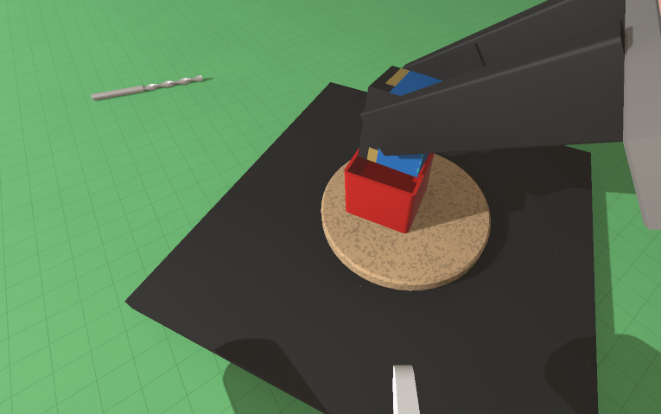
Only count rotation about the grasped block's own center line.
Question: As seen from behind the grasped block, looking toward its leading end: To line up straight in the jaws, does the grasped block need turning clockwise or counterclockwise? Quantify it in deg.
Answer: clockwise, 4°
